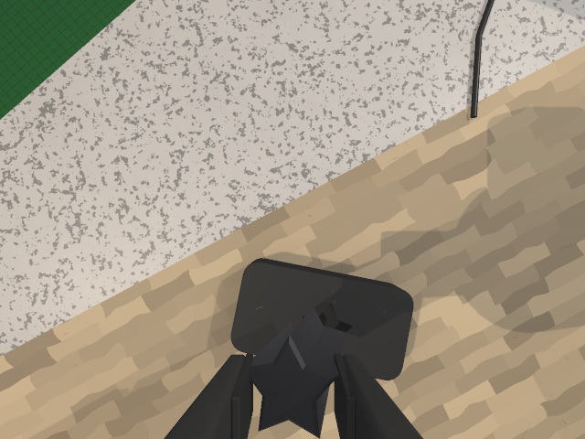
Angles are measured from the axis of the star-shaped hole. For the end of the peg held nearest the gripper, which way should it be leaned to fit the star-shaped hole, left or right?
right

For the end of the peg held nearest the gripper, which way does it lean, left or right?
left

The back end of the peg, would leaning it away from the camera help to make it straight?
Yes

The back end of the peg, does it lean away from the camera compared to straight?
No

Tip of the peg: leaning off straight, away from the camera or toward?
Away

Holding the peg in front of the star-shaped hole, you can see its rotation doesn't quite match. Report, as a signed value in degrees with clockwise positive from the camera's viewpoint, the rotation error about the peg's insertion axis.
-11.1 degrees

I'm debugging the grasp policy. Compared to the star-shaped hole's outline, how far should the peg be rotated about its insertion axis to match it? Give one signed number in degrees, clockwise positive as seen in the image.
11.1°

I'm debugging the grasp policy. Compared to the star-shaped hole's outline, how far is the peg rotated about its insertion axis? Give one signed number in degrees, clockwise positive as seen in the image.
-11.1°

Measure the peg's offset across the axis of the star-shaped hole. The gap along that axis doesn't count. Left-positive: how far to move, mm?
-6.6 mm

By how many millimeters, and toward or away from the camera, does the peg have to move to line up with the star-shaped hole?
4.9 mm away from the camera.

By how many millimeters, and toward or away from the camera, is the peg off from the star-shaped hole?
4.9 mm toward the camera.
